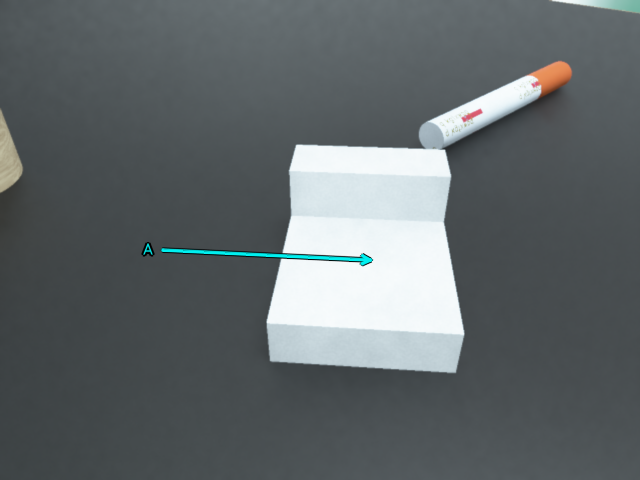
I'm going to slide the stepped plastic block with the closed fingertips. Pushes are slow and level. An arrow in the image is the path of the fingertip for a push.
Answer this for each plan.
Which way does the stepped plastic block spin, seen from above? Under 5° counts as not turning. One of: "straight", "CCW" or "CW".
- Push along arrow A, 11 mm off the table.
CCW
